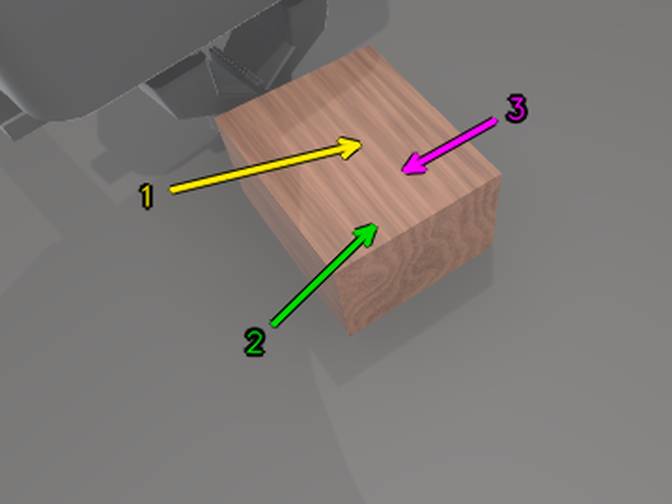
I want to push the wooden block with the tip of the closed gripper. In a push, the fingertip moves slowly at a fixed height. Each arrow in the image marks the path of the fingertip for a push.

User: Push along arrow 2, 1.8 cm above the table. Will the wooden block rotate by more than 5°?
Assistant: Yes.
